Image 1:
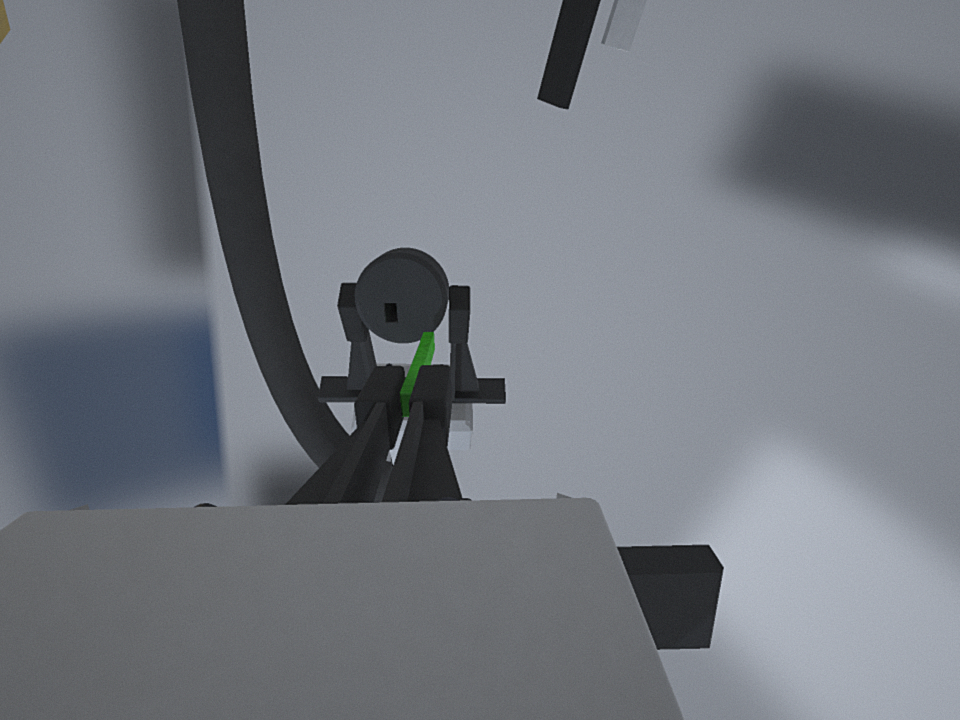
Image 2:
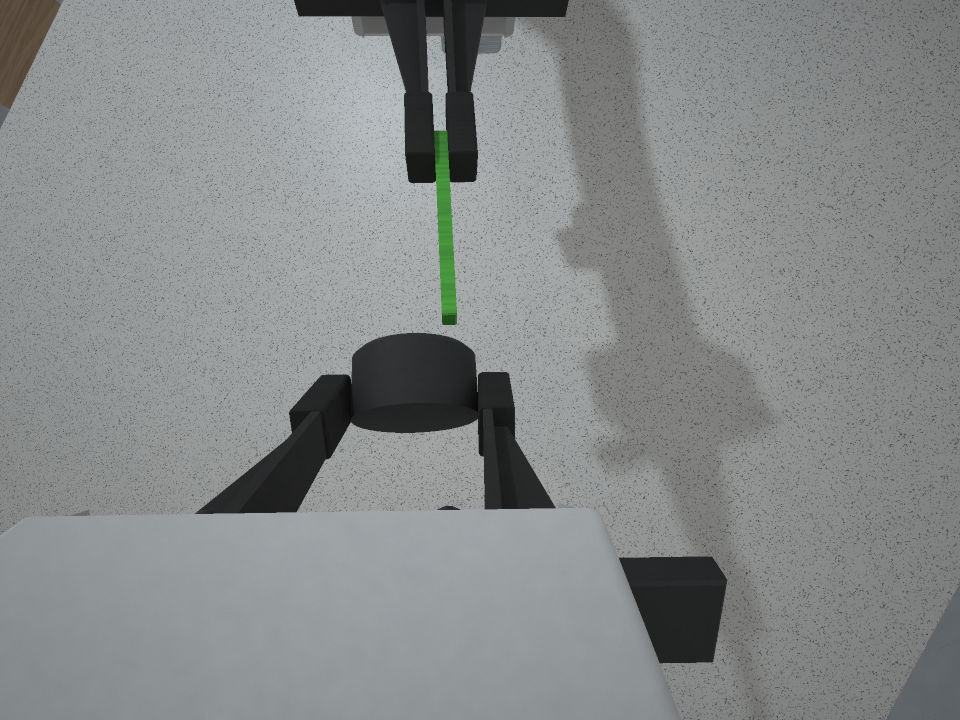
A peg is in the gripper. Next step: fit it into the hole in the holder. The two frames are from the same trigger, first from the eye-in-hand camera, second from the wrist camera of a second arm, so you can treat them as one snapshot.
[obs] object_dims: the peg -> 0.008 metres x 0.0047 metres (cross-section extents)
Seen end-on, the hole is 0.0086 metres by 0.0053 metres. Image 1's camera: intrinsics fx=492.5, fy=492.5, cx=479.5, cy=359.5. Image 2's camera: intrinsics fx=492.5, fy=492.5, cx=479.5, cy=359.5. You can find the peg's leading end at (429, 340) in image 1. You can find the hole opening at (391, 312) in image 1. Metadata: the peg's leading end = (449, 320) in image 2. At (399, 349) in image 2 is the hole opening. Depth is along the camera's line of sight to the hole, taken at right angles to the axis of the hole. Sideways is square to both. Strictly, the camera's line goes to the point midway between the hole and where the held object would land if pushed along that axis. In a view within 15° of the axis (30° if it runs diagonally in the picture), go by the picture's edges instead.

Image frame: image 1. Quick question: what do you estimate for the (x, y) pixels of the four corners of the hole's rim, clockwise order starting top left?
(384, 303), (396, 303), (397, 321), (386, 322)

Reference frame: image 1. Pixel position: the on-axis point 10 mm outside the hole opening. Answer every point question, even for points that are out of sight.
(387, 318)

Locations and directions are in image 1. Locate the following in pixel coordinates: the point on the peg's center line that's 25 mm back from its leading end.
(423, 357)

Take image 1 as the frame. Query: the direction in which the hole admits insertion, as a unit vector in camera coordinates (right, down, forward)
[-0.01, -0.32, 0.95]

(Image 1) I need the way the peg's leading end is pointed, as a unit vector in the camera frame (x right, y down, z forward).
[-0.01, -0.31, 0.95]

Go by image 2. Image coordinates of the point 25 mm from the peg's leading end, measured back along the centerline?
(446, 251)

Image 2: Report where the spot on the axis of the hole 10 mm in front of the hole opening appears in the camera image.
(399, 321)

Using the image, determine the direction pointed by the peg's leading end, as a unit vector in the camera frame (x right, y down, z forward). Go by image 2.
[0.07, 0.93, -0.35]

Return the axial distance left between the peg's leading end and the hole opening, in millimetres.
4.2

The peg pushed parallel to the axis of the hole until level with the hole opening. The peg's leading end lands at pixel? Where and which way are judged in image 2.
(450, 332)

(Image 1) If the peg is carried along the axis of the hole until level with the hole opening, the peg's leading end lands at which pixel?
(430, 337)

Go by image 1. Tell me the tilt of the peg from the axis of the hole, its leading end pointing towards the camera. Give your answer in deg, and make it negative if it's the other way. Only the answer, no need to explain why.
-0.8

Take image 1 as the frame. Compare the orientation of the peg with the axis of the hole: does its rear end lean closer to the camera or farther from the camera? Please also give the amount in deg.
0.8° closer

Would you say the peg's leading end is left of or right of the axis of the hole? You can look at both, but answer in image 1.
right

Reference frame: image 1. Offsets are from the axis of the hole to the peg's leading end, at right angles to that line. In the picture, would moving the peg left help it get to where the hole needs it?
Yes

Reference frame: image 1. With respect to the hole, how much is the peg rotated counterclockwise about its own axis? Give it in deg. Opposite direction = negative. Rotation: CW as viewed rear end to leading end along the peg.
-0.3

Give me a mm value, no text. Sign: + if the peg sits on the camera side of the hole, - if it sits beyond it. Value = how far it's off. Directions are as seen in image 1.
-2.7

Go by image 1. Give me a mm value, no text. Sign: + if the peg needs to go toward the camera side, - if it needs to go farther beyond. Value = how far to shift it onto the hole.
2.7
